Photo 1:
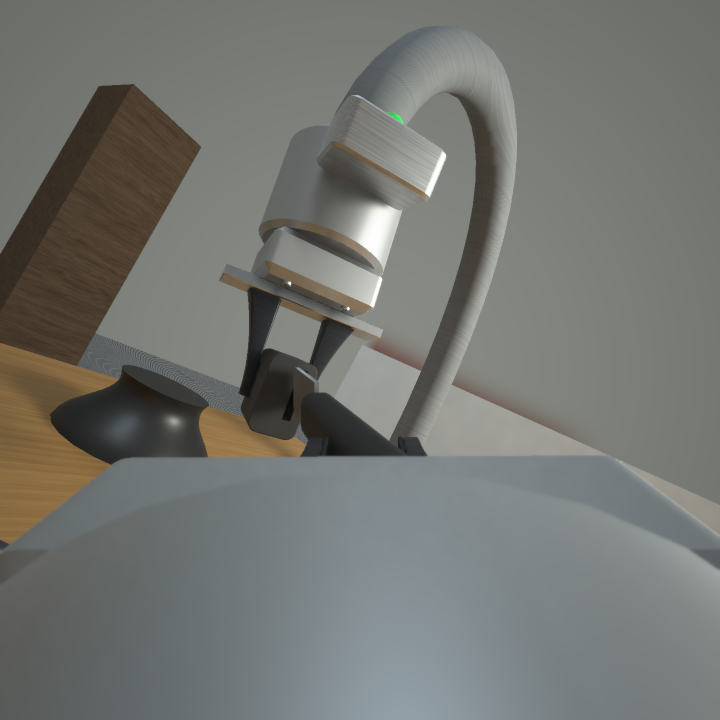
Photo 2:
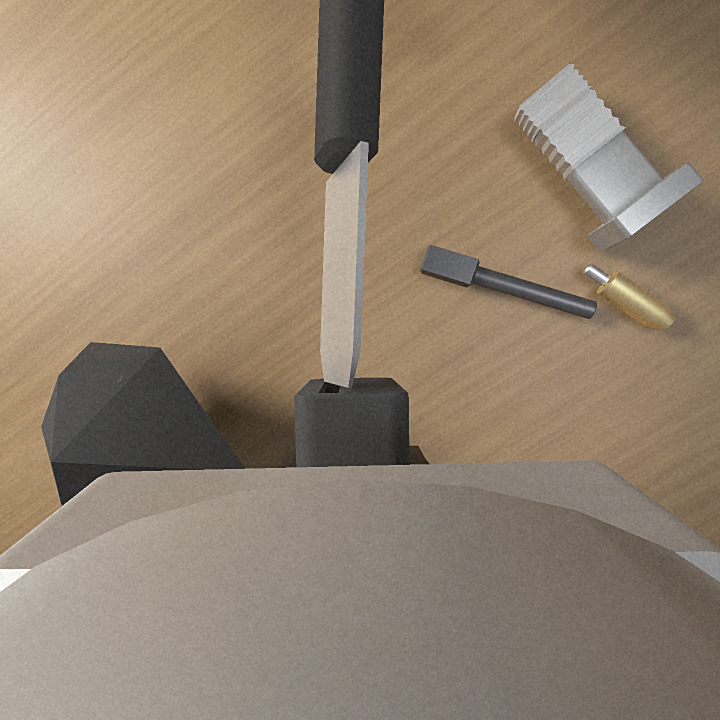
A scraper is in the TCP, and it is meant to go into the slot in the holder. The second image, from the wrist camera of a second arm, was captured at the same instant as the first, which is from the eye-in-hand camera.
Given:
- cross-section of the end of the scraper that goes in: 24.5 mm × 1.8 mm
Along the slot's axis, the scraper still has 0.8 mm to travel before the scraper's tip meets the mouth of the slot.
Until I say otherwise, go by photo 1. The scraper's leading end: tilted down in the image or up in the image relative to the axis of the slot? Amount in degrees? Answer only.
0 degrees
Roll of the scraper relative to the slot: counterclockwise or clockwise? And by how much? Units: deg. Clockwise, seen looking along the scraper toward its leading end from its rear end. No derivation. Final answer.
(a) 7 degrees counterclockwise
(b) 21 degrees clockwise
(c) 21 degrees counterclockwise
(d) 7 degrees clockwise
c
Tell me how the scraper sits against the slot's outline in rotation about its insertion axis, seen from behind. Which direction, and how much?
Counterclockwise, 21 degrees
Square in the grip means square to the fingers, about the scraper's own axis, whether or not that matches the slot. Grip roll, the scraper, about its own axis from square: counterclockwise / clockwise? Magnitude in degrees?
clockwise, 2 degrees
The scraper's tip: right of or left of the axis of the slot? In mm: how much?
left, 0.4 mm
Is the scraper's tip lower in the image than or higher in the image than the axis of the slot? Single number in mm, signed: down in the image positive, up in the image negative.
-3.2
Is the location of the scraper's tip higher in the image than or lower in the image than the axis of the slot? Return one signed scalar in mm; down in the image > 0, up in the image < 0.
-3.2
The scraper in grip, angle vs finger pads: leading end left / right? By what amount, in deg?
left, 18 degrees
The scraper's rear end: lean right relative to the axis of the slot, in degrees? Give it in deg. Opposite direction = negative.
-4
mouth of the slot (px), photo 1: [295, 395]
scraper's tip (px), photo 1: [294, 389]
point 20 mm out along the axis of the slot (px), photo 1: [304, 403]
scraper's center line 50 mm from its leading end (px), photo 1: [315, 411]
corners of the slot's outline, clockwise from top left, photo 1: [300, 368], [308, 371], [289, 421], [281, 419]
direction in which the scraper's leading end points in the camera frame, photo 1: [-0.29, -0.13, 0.95]
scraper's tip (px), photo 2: [336, 384]
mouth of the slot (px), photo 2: [331, 386]
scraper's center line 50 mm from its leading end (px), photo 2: [344, 176]
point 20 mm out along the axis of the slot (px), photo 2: [328, 306]
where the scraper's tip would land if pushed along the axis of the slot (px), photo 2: [337, 387]
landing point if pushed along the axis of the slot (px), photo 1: [294, 389]
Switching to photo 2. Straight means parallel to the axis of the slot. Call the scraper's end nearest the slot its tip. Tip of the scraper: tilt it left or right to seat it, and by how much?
Right by 4°
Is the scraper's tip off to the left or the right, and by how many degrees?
The left, 4°
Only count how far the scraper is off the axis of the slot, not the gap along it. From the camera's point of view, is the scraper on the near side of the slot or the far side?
The near side.
